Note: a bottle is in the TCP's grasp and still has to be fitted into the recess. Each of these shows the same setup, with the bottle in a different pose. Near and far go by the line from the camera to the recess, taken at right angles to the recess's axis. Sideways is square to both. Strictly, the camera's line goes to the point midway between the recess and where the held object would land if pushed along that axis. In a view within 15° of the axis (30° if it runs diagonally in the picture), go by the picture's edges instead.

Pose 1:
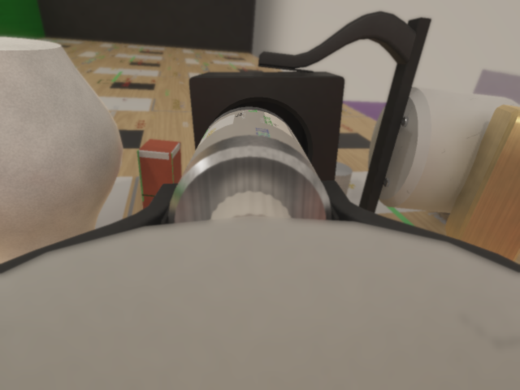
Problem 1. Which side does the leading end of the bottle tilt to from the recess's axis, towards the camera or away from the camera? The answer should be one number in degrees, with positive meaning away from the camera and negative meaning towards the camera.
1
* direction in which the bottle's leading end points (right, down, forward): [-0.04, -0.41, 0.91]

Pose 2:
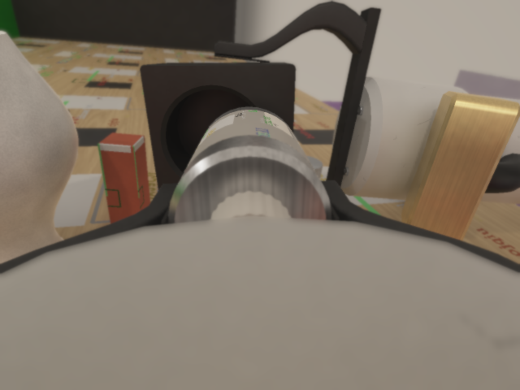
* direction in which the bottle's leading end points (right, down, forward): [-0.04, -0.41, 0.91]

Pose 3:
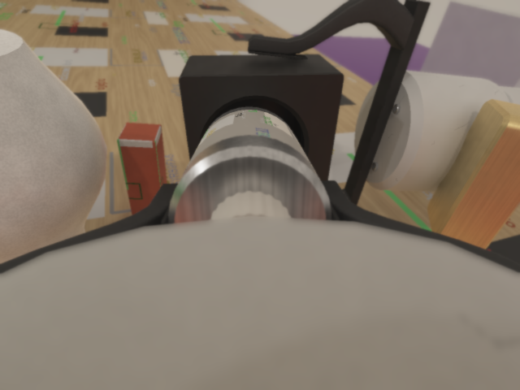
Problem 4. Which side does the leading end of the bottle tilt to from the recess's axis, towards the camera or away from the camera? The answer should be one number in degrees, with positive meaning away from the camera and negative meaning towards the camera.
11
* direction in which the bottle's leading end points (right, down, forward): [-0.04, -0.41, 0.91]

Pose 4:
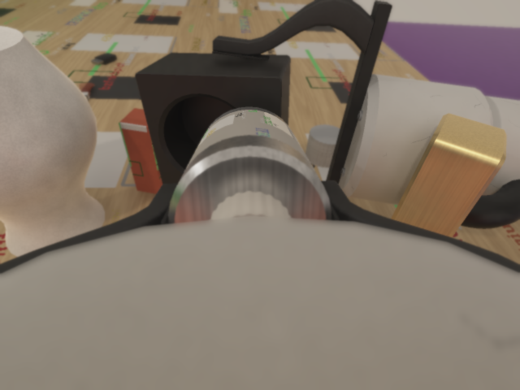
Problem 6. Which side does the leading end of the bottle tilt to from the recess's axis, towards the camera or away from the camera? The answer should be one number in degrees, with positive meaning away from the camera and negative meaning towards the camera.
17
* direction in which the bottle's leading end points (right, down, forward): [-0.04, -0.41, 0.91]

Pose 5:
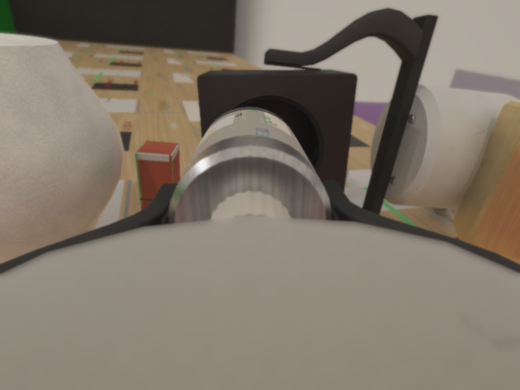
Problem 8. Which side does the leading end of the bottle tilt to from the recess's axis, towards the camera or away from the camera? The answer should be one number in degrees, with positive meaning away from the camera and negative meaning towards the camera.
0
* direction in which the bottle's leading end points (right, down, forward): [-0.04, -0.41, 0.91]
